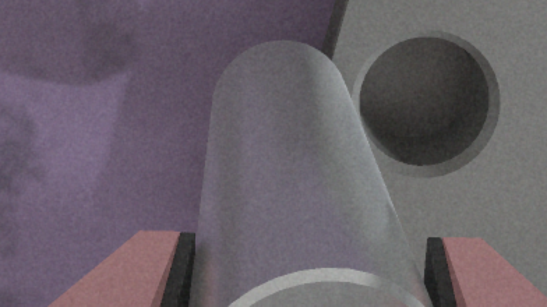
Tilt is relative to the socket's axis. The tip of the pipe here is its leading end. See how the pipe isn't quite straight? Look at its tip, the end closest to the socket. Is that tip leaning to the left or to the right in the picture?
Left
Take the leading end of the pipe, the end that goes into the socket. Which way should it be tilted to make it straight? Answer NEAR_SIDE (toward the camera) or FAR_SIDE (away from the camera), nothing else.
FAR_SIDE
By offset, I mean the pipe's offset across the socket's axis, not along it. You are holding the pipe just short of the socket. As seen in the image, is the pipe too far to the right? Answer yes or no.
No
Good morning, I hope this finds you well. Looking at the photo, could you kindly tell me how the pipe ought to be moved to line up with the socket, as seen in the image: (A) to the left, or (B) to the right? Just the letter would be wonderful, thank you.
B
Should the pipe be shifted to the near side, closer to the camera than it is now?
No
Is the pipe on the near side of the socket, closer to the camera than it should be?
Yes
